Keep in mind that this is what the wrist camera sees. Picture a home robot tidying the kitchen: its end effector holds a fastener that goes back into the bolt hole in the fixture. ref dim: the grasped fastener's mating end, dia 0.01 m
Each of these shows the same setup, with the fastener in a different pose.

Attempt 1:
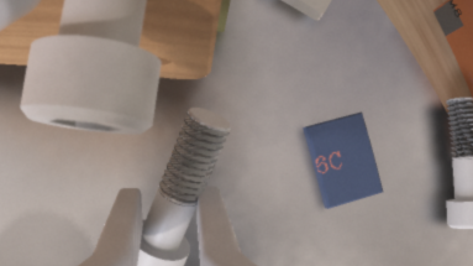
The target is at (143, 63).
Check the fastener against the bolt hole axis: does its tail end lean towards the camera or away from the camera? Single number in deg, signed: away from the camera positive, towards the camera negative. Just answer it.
27

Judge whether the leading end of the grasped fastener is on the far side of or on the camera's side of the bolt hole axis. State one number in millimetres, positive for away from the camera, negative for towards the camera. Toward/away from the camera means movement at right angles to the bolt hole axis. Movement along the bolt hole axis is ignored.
2.2

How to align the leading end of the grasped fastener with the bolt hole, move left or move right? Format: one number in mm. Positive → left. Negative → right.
15.1

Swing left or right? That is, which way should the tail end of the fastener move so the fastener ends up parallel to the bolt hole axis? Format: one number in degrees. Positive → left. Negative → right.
-12

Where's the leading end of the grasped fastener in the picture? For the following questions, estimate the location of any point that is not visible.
(210, 117)

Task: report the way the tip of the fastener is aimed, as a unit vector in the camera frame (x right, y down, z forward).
[0.33, -0.80, -0.49]

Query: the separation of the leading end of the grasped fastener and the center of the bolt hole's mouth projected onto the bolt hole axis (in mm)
9.0 mm

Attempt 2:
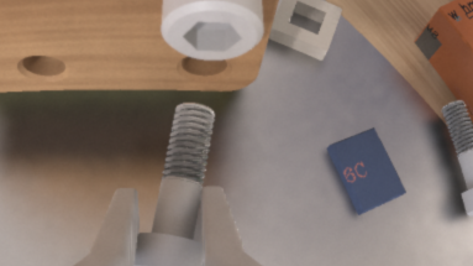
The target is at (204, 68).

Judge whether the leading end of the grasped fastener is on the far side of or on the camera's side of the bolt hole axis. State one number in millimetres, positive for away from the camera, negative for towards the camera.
4.1

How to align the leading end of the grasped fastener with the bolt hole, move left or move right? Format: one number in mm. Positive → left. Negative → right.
-2.0

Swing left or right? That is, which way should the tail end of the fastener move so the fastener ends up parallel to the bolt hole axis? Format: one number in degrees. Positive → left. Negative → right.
-8

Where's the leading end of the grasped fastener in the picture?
(195, 111)

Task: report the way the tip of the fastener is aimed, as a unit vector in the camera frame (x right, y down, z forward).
[0.18, -0.96, 0.21]

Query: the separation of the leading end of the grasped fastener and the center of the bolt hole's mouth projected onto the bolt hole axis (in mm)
9.8 mm

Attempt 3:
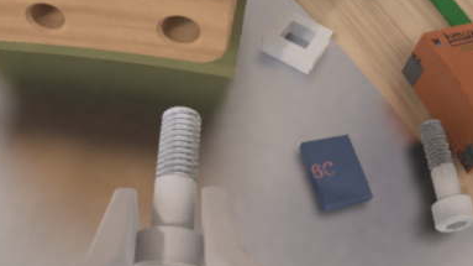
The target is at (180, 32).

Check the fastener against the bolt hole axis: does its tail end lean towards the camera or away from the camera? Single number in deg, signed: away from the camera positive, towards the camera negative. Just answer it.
-1

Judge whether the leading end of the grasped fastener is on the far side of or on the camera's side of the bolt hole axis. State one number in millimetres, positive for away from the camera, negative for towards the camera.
1.7

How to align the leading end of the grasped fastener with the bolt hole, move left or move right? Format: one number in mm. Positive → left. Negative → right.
5.9

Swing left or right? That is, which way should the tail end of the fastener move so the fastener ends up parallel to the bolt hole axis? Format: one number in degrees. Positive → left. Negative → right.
7

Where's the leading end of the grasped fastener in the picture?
(181, 117)

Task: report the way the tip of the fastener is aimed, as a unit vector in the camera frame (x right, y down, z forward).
[0.08, -0.92, 0.37]

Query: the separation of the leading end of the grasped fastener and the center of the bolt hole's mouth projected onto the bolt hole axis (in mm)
26.5 mm
